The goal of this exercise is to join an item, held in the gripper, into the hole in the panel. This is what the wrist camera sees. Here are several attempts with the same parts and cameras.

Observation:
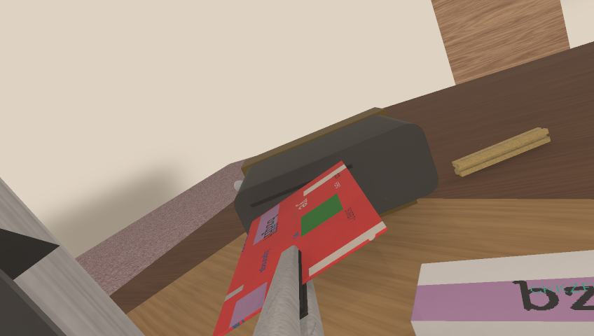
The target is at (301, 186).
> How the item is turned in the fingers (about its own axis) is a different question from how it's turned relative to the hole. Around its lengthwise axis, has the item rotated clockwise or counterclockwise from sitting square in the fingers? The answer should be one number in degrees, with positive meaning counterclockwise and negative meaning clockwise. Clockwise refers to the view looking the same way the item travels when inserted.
0
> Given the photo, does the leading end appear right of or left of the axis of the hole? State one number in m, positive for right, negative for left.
-0.0028
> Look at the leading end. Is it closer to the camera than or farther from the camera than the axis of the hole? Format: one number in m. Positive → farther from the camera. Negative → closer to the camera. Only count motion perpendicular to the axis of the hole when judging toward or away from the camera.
0.0015
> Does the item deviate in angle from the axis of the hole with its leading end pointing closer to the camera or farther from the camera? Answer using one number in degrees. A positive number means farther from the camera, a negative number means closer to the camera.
1
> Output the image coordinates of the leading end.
(296, 192)
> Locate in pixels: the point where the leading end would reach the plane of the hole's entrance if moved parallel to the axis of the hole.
(296, 190)
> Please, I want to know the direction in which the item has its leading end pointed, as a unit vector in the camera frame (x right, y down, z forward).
[0.00, -0.21, 0.98]

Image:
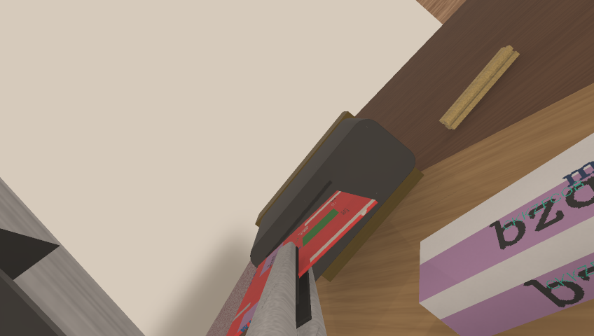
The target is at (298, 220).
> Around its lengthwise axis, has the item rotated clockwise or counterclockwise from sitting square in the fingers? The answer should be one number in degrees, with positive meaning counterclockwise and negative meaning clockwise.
7
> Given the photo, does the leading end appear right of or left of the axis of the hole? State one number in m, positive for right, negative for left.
0.0001
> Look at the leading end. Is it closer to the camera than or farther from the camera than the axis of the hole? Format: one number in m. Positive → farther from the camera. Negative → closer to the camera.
-0.0001
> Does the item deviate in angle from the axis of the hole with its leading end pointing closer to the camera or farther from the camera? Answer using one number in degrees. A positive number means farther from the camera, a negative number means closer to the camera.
11
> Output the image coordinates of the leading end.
(298, 228)
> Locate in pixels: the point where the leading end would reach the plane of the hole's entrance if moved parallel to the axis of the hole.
(298, 220)
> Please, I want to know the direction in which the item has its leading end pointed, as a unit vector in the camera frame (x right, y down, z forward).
[0.00, 0.04, 1.00]

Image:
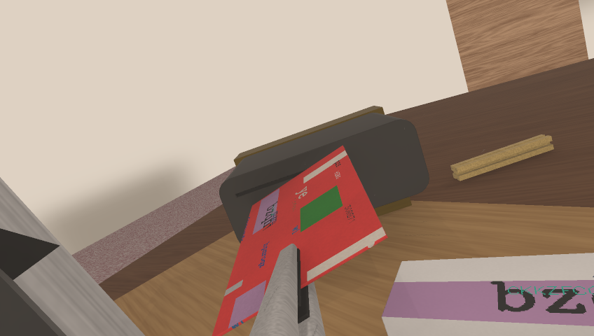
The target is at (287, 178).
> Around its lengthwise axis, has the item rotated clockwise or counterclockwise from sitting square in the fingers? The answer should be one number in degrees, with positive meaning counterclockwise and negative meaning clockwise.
0
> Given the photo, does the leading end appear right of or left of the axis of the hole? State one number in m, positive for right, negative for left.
0.0044
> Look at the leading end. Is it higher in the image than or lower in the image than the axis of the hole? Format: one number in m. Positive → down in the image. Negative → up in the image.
-0.0011
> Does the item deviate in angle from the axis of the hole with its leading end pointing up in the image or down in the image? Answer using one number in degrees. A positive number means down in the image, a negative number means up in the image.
-6
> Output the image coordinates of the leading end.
(296, 176)
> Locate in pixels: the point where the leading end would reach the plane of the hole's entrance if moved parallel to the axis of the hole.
(296, 175)
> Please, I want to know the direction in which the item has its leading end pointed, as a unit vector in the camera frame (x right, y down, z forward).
[0.01, -0.31, 0.95]

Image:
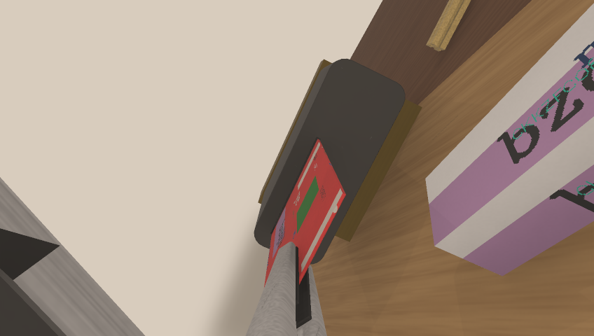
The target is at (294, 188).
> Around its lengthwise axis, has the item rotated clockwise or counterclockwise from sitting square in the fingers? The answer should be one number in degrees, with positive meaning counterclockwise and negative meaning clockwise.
30
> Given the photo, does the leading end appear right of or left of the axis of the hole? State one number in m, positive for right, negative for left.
0.0001
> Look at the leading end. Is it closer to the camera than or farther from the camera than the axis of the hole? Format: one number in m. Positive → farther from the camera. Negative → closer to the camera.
-0.0001
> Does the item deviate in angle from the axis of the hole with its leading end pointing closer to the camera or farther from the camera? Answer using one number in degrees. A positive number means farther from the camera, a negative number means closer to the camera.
0
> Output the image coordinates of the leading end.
(294, 188)
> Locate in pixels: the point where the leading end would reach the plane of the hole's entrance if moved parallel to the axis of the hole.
(294, 187)
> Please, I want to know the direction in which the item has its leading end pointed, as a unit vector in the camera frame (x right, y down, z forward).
[-0.01, -0.23, 0.97]

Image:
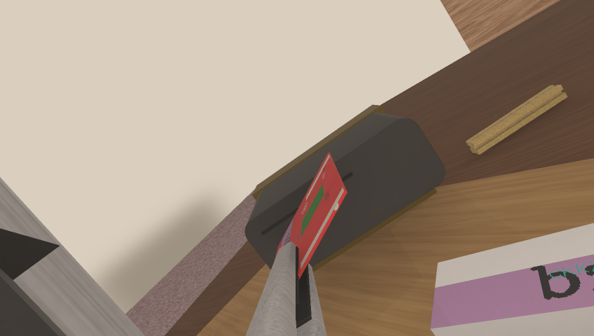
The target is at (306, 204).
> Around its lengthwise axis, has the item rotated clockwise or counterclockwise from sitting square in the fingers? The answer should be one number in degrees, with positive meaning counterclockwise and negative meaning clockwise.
28
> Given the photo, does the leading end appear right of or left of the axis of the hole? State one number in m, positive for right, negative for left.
-0.0014
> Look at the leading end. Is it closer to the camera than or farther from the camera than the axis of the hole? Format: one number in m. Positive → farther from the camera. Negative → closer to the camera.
-0.0023
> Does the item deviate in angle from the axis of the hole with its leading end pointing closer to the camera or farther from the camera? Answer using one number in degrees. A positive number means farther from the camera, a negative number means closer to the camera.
3
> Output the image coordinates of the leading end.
(303, 200)
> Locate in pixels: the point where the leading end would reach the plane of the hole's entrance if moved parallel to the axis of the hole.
(303, 200)
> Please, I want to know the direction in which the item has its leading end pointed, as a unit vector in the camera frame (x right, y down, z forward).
[0.04, -0.15, 0.99]

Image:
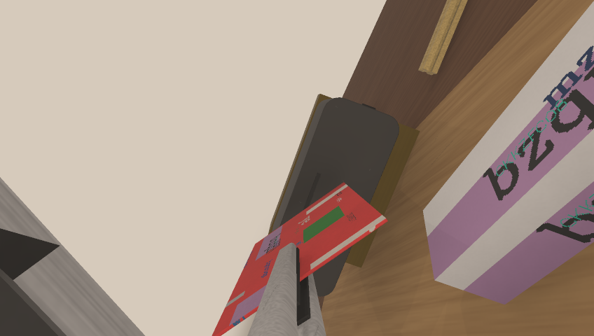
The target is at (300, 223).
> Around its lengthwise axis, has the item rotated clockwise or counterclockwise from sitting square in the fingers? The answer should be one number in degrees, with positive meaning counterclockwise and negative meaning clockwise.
0
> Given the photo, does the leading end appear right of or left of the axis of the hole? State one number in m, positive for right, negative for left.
-0.0003
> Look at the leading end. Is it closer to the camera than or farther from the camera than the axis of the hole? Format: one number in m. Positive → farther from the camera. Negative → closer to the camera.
-0.0062
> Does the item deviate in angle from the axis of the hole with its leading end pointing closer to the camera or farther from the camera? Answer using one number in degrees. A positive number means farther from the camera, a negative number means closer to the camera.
7
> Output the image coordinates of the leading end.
(299, 213)
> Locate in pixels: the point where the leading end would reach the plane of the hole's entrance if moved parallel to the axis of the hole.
(299, 211)
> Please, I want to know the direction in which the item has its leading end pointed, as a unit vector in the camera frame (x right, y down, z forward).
[0.01, -0.06, 1.00]

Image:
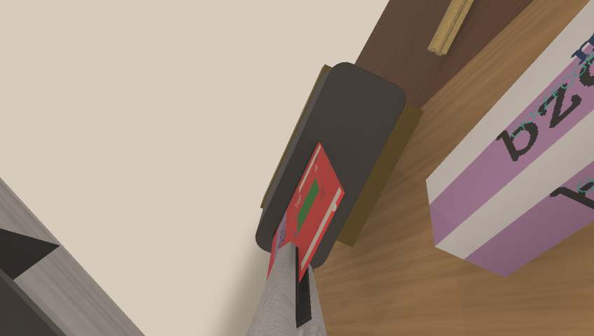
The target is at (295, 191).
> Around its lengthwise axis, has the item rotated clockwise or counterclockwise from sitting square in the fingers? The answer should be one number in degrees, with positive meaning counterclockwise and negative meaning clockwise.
30
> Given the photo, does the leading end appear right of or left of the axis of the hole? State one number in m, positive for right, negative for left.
0.0002
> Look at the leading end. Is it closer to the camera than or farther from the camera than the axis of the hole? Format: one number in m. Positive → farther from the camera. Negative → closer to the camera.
-0.0002
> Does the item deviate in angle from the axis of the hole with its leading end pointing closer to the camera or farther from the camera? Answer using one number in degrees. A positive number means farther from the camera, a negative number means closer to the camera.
0
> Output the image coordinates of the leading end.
(296, 191)
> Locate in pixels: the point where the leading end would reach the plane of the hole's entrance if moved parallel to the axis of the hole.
(296, 191)
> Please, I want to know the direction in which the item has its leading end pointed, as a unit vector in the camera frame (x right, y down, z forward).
[0.00, -0.21, 0.98]

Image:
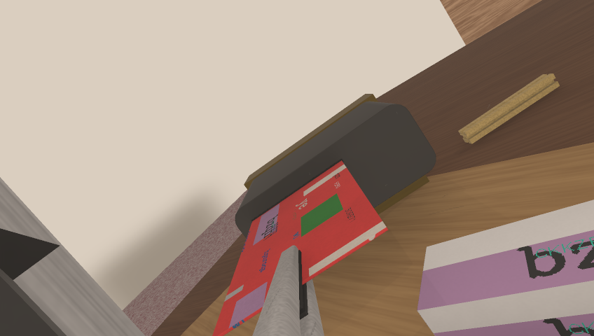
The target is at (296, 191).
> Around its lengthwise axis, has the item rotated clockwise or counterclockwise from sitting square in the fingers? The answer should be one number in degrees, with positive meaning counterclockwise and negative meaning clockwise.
0
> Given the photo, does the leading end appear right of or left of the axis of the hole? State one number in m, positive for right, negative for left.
0.0000
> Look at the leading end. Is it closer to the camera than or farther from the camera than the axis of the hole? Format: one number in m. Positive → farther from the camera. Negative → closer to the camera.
0.0000
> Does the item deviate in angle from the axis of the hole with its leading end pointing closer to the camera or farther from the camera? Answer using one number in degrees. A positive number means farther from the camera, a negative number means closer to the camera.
0
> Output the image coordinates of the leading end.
(296, 192)
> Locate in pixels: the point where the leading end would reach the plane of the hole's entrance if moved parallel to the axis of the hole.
(296, 191)
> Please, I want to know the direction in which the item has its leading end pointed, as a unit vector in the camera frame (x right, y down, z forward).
[0.00, -0.21, 0.98]
